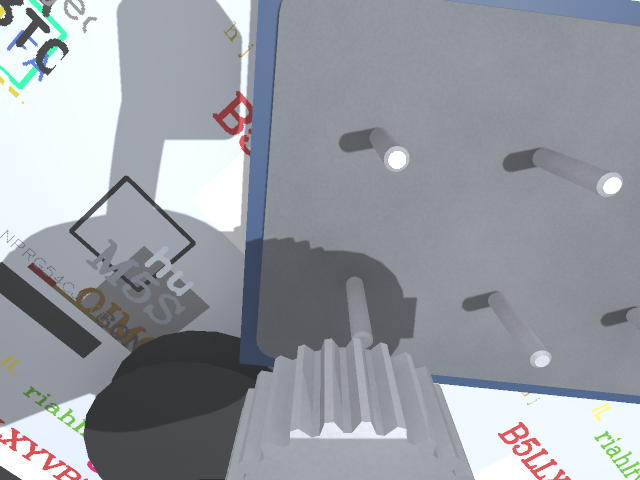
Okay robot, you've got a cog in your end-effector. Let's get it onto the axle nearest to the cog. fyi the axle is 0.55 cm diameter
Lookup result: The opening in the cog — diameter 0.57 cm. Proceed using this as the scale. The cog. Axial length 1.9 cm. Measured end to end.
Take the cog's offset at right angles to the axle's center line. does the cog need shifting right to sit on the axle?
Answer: yes
